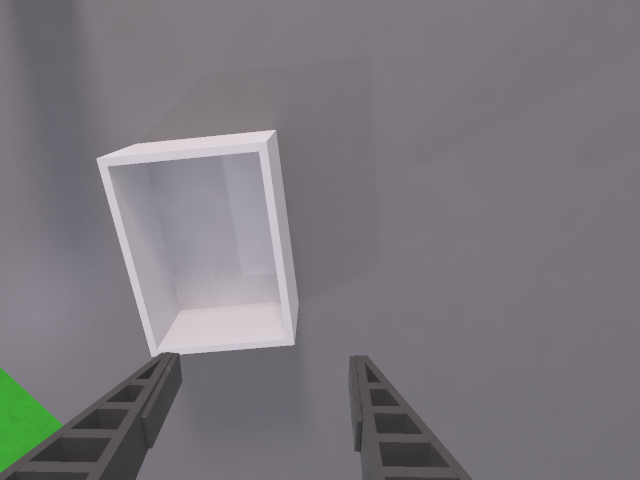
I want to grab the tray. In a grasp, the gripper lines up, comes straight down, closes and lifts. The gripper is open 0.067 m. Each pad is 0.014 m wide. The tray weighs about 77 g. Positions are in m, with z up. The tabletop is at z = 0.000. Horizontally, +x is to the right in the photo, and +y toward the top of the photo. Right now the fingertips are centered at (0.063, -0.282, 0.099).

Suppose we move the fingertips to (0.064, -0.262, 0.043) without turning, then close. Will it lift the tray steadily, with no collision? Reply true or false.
true
